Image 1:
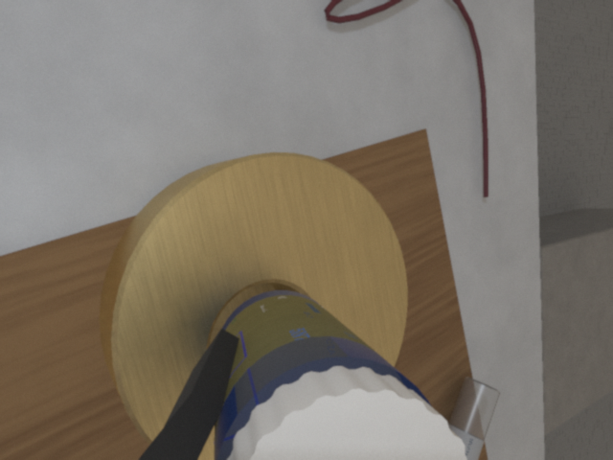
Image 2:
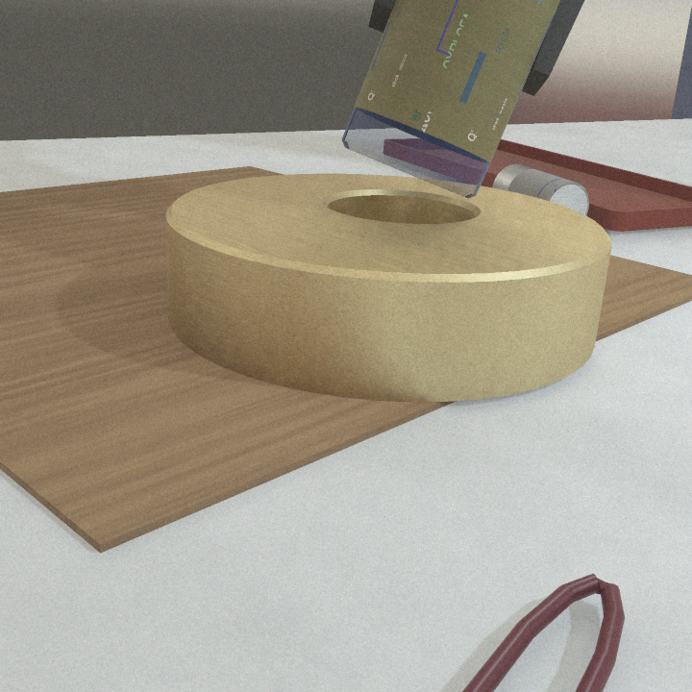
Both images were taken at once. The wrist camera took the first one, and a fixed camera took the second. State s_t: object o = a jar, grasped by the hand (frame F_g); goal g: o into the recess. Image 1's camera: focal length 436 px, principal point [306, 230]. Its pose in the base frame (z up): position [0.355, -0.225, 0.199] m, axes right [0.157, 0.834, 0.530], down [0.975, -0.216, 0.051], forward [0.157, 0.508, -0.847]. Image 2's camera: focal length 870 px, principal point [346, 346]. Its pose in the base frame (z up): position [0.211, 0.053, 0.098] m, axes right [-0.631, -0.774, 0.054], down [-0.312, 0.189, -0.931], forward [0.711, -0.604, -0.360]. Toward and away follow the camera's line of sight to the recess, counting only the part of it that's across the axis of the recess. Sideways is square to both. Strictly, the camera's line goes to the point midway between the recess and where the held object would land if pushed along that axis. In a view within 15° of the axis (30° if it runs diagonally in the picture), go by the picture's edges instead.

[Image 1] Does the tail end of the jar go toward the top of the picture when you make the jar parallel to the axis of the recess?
Yes

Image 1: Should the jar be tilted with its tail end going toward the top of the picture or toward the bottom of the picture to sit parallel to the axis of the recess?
Up

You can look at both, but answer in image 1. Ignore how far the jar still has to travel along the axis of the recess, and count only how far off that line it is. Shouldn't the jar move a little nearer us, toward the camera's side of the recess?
No

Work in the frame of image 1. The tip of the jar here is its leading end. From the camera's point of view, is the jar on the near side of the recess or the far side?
The near side.

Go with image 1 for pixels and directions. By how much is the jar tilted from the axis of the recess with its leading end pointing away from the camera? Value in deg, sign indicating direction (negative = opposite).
18
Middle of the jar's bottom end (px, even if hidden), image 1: [278, 350]
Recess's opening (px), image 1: [268, 343]
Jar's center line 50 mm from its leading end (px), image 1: [301, 401]
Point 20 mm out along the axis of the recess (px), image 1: [292, 356]
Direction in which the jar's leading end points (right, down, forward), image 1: [-0.20, -0.02, 0.98]
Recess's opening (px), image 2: [401, 205]
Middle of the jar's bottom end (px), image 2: [406, 173]
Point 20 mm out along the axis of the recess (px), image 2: [405, 146]
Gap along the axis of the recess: 11.1 mm
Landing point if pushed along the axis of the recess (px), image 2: [404, 205]
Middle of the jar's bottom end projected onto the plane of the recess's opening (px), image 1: [266, 343]

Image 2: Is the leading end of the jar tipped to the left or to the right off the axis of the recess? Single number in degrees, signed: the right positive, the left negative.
-18

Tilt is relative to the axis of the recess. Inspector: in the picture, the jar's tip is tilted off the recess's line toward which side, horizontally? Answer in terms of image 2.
Left
